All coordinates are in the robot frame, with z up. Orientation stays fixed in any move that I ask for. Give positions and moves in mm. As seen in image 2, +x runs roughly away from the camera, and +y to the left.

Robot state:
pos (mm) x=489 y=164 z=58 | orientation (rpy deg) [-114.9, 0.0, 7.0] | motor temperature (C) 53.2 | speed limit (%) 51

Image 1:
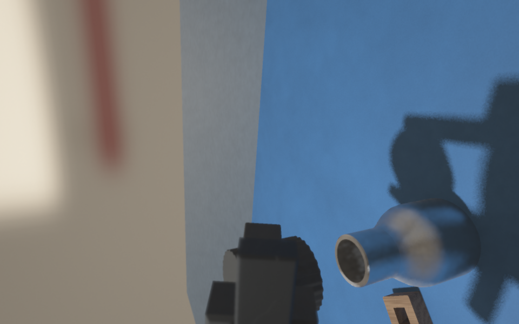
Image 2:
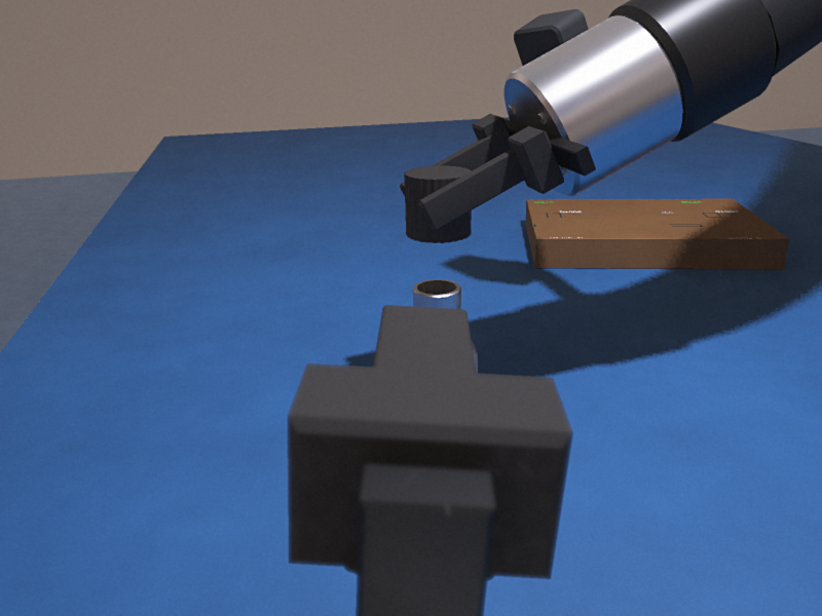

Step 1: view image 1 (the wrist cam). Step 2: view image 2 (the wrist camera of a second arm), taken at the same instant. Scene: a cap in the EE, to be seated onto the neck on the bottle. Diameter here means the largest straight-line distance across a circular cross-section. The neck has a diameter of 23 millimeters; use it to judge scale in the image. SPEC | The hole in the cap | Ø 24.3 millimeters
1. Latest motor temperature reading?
53.2 C
